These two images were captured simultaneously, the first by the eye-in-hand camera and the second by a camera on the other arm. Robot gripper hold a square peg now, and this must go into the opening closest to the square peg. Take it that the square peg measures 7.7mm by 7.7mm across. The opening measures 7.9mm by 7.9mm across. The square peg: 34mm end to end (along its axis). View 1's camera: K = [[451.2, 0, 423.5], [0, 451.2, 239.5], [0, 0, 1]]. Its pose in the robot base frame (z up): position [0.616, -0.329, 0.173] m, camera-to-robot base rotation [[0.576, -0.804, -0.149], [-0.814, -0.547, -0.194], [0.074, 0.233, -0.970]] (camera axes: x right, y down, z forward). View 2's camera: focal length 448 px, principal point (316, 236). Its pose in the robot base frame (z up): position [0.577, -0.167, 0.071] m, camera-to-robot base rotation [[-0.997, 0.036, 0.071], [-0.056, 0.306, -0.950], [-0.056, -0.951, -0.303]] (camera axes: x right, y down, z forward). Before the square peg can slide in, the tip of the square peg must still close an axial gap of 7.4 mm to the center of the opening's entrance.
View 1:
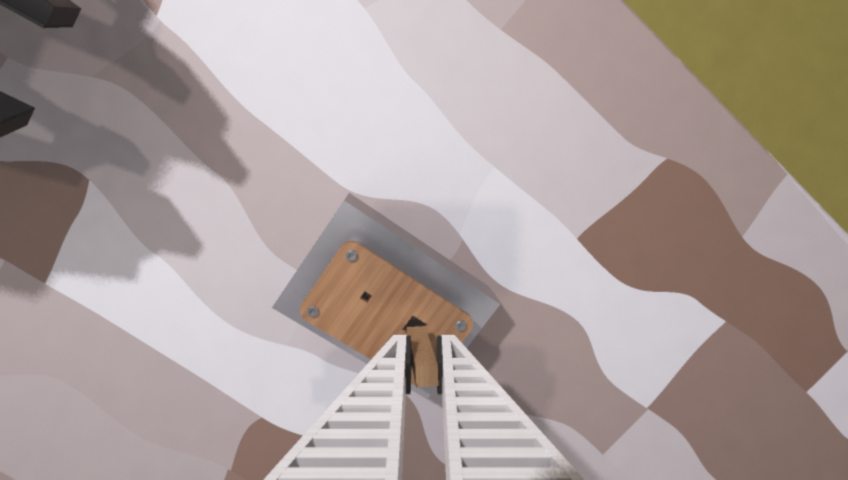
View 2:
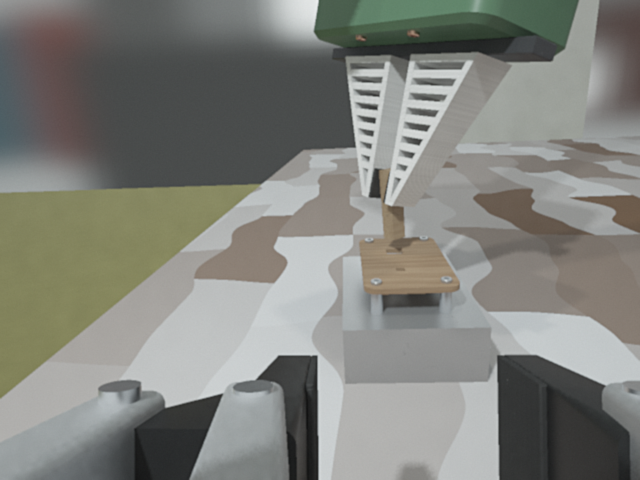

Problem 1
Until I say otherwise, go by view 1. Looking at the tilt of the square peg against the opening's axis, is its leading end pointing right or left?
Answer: left
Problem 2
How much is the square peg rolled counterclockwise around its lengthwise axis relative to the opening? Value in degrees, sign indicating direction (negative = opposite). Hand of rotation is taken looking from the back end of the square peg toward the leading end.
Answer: 36
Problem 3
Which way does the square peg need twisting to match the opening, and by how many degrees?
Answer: Clockwise, 36°
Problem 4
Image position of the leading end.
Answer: (416, 335)
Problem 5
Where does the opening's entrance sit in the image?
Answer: (415, 327)
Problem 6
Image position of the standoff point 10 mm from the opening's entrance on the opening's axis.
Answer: (416, 337)
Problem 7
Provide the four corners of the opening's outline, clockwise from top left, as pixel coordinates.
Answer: (412, 315), (427, 325), (417, 339), (402, 330)
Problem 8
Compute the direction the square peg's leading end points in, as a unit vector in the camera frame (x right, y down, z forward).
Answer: [-0.13, -0.21, 0.97]
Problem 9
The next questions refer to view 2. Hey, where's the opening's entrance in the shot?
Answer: (394, 250)
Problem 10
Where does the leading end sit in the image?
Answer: (394, 237)
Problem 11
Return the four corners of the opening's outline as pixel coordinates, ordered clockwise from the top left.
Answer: (385, 248), (401, 248), (403, 253), (387, 253)
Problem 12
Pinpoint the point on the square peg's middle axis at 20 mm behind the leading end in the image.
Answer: (392, 198)
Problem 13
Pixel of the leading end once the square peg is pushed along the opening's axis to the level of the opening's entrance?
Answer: (394, 250)
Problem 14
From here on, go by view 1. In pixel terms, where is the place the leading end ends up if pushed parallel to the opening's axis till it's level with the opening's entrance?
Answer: (415, 327)
